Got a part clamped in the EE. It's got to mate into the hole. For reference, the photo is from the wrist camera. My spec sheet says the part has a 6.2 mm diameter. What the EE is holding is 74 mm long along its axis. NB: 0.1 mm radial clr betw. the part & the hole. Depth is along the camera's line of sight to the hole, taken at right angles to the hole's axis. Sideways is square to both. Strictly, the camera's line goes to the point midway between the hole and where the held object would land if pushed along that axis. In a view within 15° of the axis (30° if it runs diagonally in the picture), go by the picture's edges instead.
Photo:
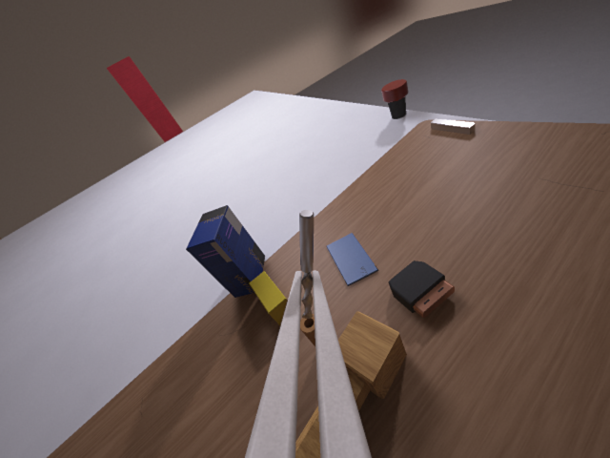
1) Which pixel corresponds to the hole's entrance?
(308, 322)
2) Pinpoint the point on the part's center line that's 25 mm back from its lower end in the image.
(307, 289)
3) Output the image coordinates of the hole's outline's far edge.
(306, 319)
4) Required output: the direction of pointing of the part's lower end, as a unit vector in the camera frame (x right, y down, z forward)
[0.01, 0.78, 0.63]
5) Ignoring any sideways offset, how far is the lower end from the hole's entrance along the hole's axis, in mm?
7.5 mm
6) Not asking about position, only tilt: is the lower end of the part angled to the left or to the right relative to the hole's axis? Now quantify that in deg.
20° left
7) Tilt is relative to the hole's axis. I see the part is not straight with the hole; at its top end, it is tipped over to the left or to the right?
It is tipped to the right.
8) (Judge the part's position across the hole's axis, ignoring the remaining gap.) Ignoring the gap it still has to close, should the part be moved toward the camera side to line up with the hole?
No
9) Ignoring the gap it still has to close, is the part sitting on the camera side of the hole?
Yes
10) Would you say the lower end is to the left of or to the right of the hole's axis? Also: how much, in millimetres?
1.5 mm right
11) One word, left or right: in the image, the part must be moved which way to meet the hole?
left
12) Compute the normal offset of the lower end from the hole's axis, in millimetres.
1.9
